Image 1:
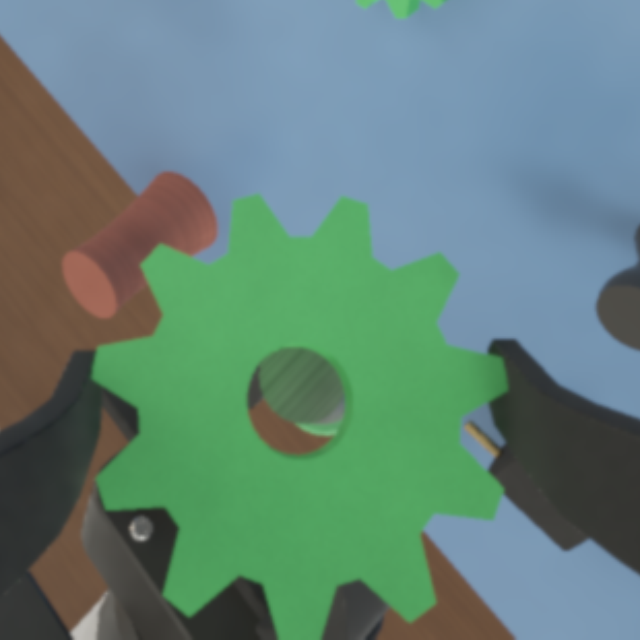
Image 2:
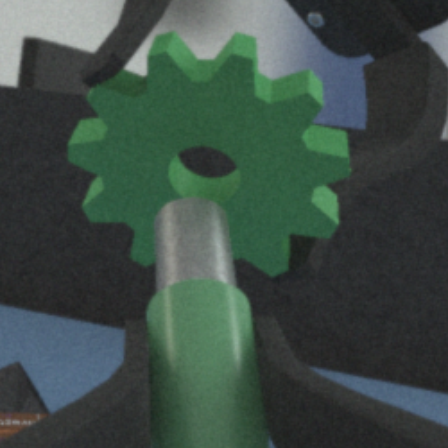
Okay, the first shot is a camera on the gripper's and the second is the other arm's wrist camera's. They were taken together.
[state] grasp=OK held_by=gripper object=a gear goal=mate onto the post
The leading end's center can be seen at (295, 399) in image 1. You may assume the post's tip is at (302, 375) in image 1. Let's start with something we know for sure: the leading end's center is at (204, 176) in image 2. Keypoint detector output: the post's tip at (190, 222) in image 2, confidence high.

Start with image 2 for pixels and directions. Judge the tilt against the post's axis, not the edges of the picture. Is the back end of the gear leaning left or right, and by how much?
Right, 11°
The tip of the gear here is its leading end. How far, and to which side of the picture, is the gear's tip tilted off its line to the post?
11° to the left
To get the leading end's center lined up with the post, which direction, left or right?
Left
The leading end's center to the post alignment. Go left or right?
Left
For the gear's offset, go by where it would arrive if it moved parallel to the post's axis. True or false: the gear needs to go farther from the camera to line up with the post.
True
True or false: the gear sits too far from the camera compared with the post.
False
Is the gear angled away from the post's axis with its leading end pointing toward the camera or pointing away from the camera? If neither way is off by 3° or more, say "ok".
Toward
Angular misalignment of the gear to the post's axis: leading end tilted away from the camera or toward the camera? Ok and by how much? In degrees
11° toward
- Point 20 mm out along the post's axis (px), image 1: (273, 367)
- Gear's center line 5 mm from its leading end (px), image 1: (298, 399)
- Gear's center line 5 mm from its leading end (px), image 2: (207, 161)
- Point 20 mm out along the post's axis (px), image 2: (184, 147)
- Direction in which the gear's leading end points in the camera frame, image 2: [-0.19, 0.44, -0.88]
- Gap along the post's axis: 9.9 mm
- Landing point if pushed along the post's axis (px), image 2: (208, 215)
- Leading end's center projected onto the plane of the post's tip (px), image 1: (308, 400)
